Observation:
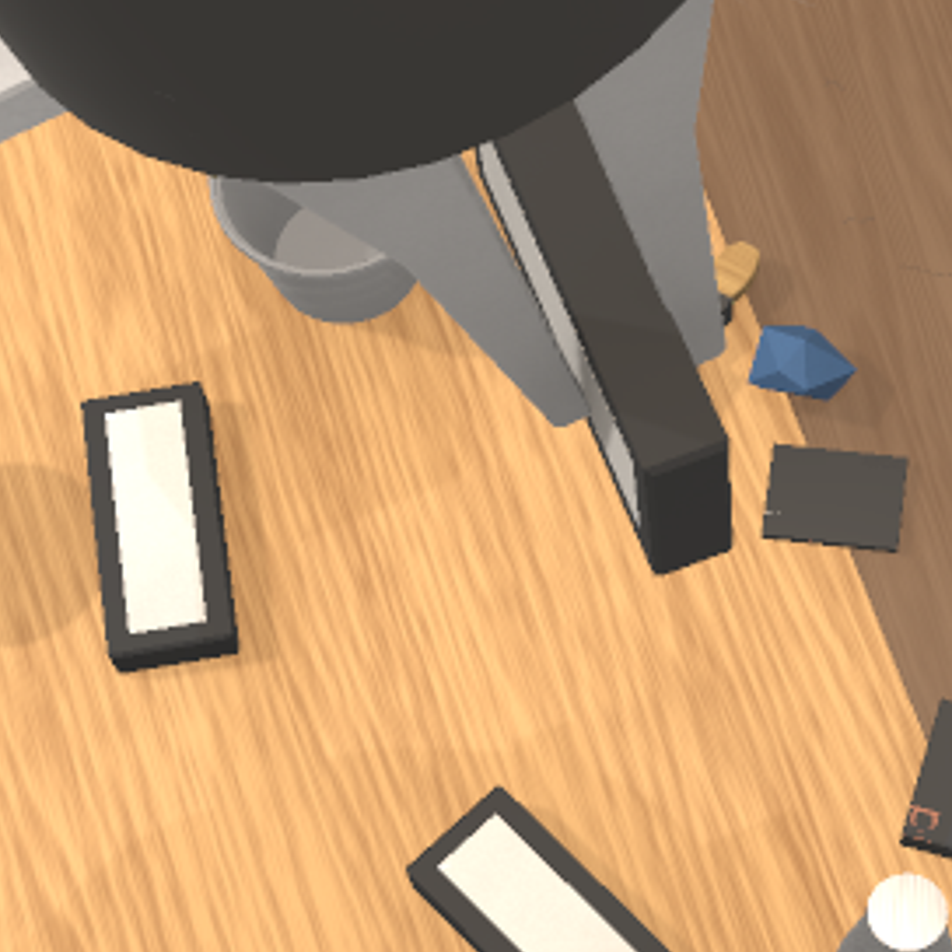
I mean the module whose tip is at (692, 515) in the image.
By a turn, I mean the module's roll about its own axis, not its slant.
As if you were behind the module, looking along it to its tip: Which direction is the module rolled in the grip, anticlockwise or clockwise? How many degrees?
10.0° anticlockwise

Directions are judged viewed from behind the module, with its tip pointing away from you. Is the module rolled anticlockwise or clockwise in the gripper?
anticlockwise

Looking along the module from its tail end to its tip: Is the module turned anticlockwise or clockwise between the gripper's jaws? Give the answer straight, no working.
anticlockwise
